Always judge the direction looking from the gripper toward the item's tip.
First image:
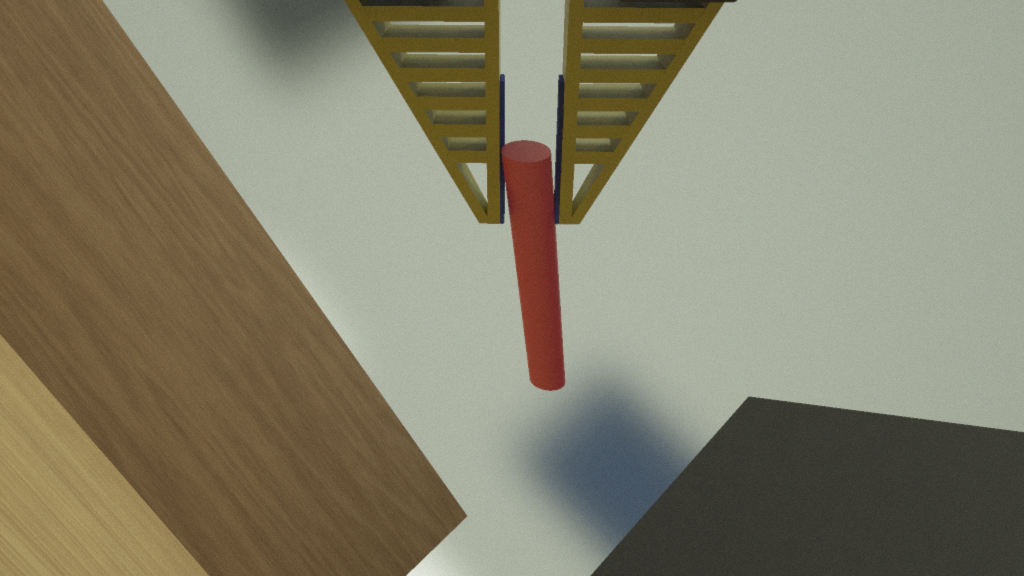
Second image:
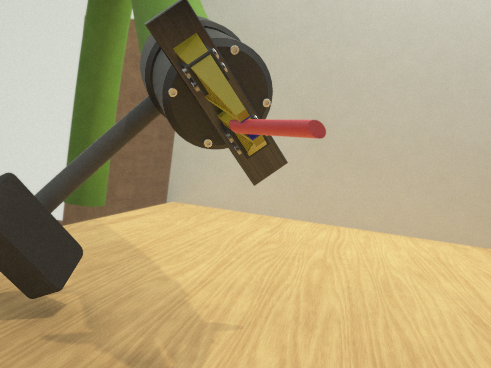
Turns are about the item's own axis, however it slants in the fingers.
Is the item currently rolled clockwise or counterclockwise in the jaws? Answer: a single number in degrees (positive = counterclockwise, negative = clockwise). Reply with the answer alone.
-18
